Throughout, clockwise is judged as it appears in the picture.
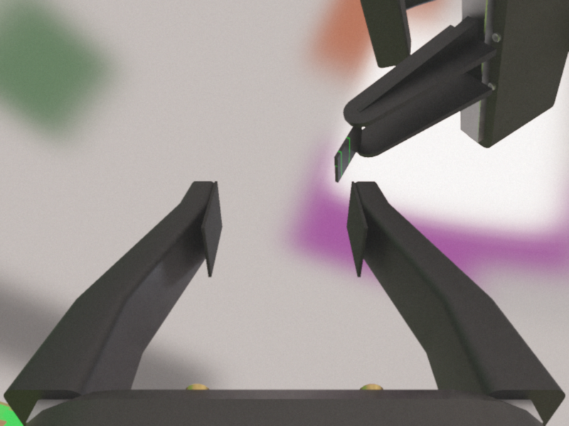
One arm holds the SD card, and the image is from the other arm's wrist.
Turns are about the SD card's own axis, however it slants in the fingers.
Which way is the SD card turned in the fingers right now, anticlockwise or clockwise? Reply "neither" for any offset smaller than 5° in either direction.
Clockwise
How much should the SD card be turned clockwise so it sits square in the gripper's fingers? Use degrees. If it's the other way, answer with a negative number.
-12
